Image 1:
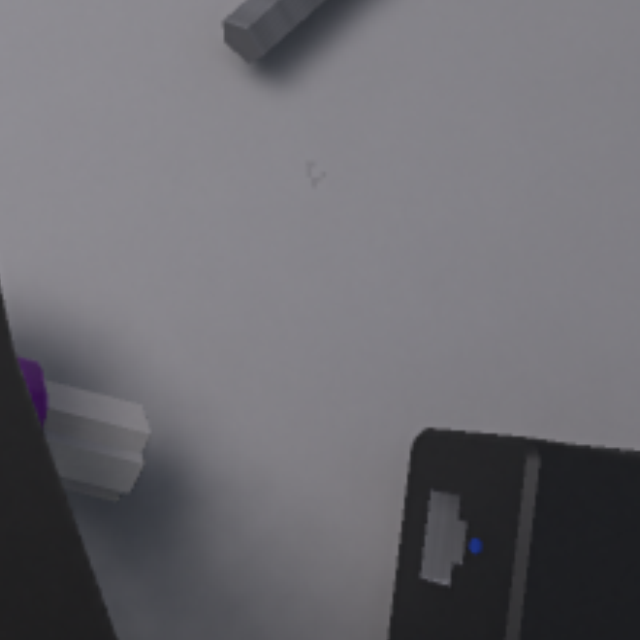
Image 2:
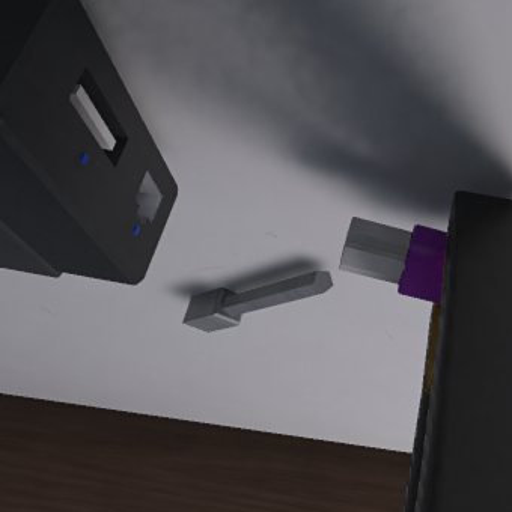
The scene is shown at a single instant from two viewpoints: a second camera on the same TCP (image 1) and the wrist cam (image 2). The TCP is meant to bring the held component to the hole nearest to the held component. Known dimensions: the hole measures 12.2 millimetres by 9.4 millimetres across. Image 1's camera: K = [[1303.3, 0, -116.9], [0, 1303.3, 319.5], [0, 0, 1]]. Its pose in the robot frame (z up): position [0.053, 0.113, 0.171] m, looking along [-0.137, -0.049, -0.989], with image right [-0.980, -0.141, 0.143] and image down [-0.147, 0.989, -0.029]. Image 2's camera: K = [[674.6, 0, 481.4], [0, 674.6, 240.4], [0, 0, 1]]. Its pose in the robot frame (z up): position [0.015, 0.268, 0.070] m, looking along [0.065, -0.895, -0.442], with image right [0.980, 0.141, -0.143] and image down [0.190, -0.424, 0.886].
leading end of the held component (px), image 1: (131, 453)
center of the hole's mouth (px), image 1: (440, 537)
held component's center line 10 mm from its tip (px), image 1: (60, 436)
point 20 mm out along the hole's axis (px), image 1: (304, 519)
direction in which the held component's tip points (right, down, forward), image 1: [0.96, 0.25, 0.15]
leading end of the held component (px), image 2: (345, 242)
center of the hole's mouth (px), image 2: (149, 197)
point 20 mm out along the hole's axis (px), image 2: (236, 214)
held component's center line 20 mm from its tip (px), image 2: (425, 263)
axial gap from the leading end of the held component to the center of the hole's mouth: 45.2 mm
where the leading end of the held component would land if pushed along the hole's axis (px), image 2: (156, 206)
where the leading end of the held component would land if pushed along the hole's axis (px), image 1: (443, 497)
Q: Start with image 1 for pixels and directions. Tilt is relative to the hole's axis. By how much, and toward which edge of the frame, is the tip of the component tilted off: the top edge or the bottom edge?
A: 6.0° toward the bottom edge
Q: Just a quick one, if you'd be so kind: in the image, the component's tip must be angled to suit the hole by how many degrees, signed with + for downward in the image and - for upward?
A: -6.0°
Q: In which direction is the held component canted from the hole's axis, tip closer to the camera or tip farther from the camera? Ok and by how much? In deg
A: farther, 1.6 degrees
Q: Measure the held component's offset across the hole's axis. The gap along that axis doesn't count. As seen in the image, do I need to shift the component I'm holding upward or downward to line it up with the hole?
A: downward
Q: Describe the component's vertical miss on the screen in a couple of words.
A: Too far up
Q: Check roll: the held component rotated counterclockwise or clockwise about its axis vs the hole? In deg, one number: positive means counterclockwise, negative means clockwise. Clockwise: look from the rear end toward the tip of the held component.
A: -33.4
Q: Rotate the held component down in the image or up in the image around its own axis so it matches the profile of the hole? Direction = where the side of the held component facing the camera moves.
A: up
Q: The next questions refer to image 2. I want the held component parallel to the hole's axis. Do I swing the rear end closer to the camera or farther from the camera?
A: closer
